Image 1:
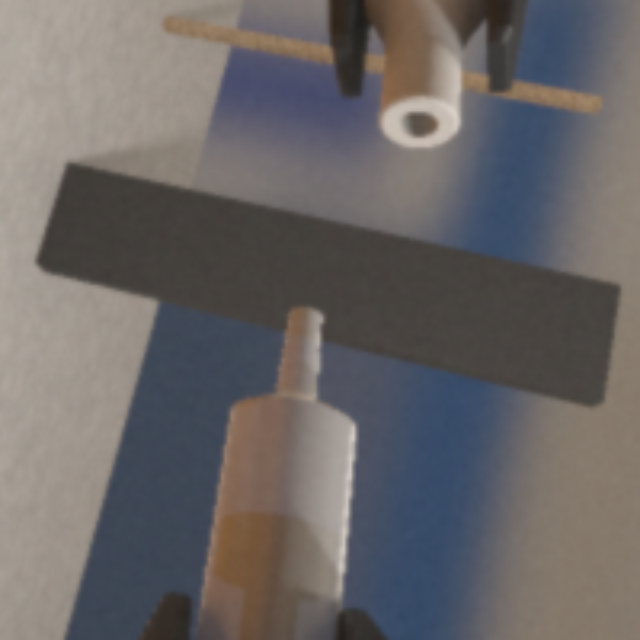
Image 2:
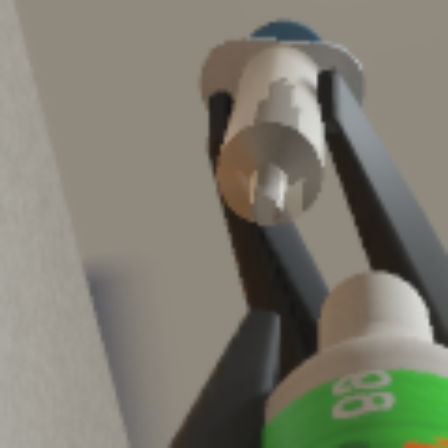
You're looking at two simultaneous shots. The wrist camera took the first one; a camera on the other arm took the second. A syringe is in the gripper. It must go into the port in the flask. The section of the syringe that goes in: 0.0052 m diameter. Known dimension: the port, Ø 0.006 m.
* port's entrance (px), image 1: (418, 124)
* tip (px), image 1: (305, 314)
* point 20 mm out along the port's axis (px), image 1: (411, 233)
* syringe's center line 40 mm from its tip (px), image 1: (268, 623)
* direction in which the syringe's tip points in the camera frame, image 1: [0.18, -0.83, 0.53]
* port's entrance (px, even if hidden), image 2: (374, 324)
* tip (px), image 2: (264, 211)
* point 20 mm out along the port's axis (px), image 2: (367, 256)
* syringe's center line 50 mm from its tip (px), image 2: (278, 109)
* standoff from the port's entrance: 3.31 cm
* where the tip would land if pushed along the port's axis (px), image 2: (248, 310)
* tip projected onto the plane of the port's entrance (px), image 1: (329, 130)
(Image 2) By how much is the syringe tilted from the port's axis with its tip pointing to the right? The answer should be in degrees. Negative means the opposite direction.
0.1
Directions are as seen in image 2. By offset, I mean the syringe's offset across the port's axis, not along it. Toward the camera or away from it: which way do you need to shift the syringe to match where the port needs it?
Away
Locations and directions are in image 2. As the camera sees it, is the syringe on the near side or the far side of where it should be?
the near side
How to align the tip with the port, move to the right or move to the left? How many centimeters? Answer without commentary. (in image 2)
right, 1.35 cm
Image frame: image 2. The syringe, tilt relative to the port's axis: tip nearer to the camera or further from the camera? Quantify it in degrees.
further, 2.6°
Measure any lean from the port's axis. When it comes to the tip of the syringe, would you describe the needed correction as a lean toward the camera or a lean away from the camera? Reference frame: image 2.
Toward
